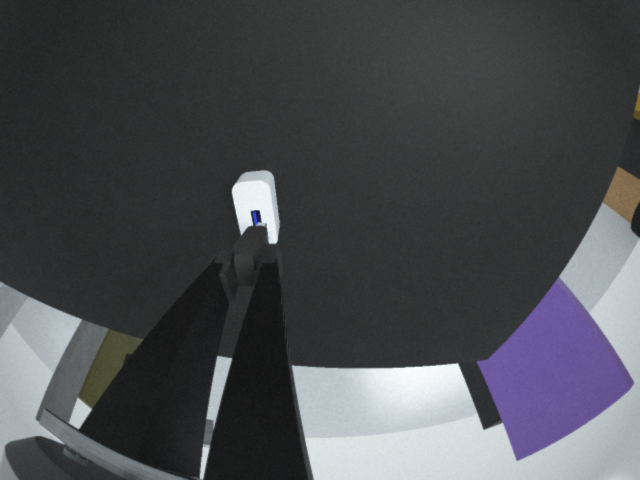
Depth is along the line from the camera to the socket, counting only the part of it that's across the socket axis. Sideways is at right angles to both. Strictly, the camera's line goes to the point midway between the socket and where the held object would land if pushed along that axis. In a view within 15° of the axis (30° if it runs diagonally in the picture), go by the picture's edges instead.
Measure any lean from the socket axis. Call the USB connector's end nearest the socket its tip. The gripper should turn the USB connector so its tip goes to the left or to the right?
So the tip goes to the left.

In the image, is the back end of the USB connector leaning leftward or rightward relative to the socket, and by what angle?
Leftward, 6°

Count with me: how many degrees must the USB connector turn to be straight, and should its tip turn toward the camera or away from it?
9 degrees, toward the camera.

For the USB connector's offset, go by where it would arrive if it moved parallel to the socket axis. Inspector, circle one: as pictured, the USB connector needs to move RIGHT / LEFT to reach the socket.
Left
